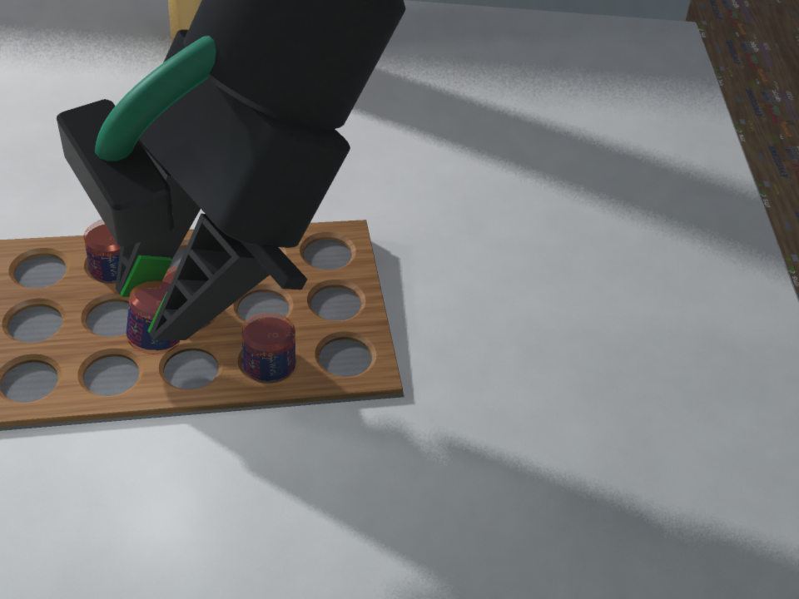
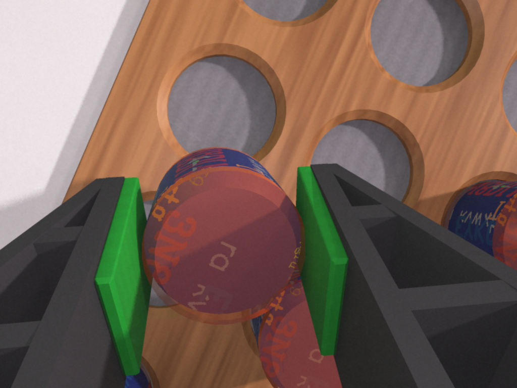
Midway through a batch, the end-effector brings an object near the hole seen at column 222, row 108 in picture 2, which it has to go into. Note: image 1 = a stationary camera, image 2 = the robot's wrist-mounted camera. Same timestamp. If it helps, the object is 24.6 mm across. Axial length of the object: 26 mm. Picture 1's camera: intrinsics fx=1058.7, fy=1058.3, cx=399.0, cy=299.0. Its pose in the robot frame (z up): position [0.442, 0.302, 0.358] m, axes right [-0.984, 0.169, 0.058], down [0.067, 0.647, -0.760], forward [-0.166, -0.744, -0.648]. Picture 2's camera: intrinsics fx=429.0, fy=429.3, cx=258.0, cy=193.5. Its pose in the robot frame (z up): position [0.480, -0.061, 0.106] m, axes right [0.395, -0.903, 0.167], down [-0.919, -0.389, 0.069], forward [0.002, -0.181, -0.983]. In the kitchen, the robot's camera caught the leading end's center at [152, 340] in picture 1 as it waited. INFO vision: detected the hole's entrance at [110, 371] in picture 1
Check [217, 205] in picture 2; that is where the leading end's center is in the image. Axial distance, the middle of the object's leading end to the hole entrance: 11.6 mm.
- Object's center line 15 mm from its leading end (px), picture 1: [155, 314]
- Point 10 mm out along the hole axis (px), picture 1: [107, 357]
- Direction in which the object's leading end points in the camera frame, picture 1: [-0.22, 0.80, 0.56]
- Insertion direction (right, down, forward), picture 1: [-0.07, 0.70, 0.71]
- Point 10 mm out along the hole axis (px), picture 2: [222, 100]
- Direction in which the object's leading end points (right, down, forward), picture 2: [-0.15, -0.25, 0.96]
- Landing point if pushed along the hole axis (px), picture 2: [217, 202]
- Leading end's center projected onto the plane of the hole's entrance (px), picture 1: [155, 356]
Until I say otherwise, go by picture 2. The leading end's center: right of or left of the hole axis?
Left
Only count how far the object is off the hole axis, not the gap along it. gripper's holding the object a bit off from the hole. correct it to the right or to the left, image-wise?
to the right
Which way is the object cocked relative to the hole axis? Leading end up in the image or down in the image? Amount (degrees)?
13° up
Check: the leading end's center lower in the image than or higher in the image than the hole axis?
Lower
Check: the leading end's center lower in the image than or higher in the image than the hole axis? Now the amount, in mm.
21 mm lower
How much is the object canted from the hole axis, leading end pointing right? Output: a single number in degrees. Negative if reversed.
-4
